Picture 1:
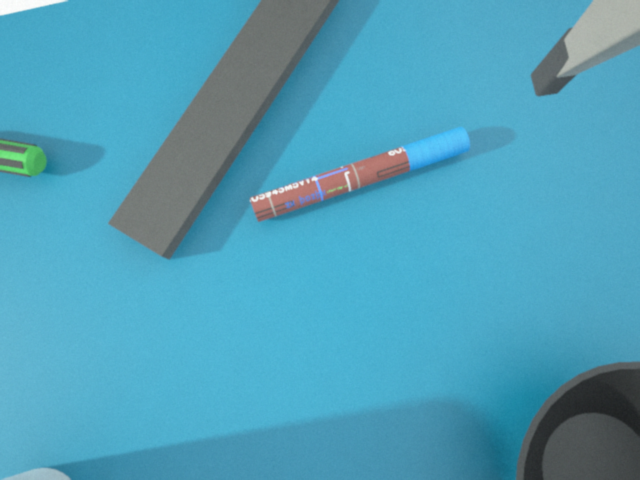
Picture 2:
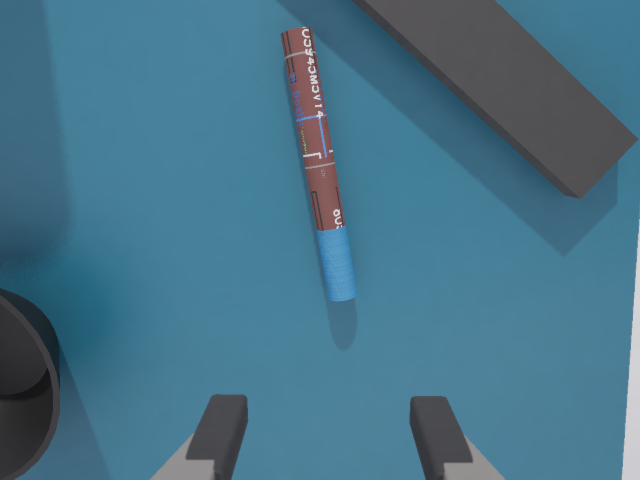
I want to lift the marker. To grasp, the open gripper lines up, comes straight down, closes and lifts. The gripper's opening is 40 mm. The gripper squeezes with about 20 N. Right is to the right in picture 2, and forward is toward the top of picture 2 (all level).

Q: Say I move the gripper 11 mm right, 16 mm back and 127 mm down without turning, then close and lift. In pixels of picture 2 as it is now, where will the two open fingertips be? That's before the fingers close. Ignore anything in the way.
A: (312, 295) and (387, 296)

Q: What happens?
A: The fingers miss it, and close on air.

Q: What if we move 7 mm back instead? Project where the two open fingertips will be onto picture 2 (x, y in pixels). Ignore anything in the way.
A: (249, 434) and (408, 435)
